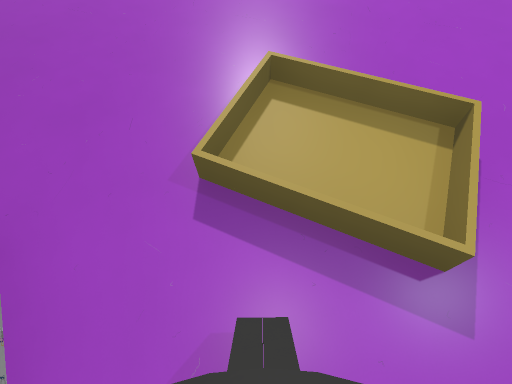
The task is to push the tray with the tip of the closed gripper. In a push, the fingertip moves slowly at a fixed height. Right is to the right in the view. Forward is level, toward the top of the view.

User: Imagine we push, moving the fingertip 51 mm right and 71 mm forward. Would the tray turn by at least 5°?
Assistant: Yes.
